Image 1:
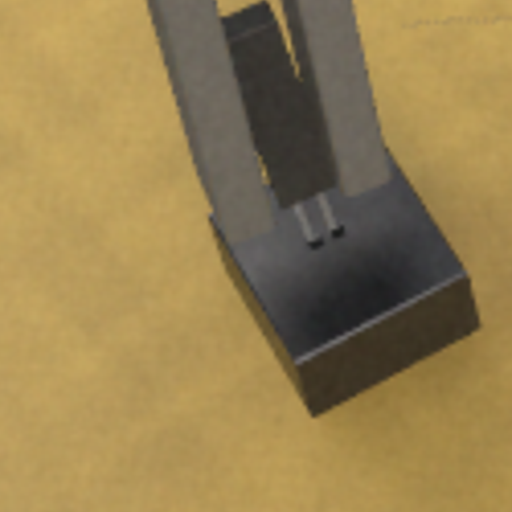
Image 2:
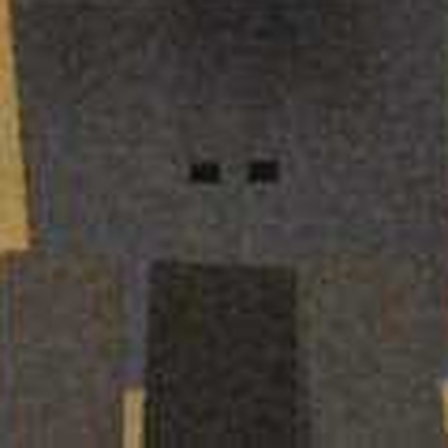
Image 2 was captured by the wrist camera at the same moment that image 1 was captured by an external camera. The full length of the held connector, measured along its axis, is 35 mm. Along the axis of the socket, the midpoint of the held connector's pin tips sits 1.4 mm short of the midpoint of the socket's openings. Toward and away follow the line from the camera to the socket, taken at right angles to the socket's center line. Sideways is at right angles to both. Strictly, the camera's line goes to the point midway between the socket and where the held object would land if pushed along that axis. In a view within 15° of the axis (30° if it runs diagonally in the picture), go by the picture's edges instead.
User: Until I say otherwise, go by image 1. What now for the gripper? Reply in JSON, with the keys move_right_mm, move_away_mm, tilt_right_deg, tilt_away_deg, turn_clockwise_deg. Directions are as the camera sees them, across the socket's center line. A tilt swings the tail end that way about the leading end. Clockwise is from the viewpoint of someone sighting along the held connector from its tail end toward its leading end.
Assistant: {"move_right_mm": 0.5, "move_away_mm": 0.1, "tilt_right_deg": 2, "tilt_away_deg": -3, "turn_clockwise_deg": -6}
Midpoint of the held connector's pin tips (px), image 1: [320, 231]
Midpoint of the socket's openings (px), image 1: [327, 237]
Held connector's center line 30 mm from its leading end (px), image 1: [255, 54]
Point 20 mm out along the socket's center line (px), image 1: [294, 127]
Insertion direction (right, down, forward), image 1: [0.03, 0.67, 0.74]
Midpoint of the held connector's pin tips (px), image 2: [224, 193]
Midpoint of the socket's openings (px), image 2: [234, 174]
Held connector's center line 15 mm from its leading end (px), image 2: [218, 399]
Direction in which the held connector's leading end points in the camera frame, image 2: [0.08, -0.37, 0.93]
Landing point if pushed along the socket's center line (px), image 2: [223, 174]
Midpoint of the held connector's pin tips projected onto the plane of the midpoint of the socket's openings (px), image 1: [322, 239]
